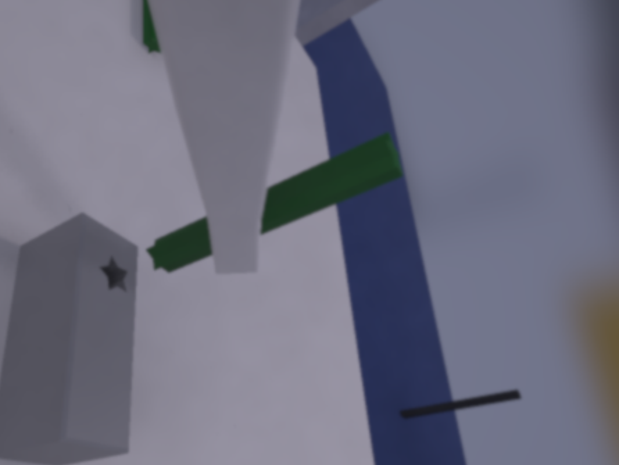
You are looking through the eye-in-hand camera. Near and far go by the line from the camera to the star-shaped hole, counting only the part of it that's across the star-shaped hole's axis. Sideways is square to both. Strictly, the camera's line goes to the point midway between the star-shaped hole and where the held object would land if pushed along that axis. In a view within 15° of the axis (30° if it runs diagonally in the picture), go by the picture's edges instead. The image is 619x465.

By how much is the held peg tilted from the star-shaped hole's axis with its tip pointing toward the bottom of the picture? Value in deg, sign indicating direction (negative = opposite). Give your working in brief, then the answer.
Tip at [157, 257]
50 mm back along its center line: [306, 192]
If it were straight, that would be at [307, 193]
The difference has a component of 0.8 px toward the top of the picture
At about 4.07 px/mm, that's 0.8 / 4.07 = 0.2 mm
Its rear end leans asin(0.2 / 50) = 0° that way
Final answer: 0

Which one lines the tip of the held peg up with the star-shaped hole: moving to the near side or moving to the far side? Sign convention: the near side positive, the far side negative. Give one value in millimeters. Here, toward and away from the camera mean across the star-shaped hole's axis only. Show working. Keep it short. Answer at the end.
Tip at [157, 257], star-shaped hole at [115, 275]
Gap along the axis ≈ 20.0 mm
Pushed straight in, it lands at [110, 278]
Its miss has a component of 5.2 px to the near side
Scale that way ≈ 2.08 px/mm
Offset = 5.2 / 2.08 = 2.5 mm
Final answer: -2.5
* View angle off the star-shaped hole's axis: 49°
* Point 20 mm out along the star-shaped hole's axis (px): [161, 254]
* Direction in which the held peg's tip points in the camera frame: [-0.83, 0.25, 0.49]
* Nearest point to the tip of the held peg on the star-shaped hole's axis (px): [161, 254]
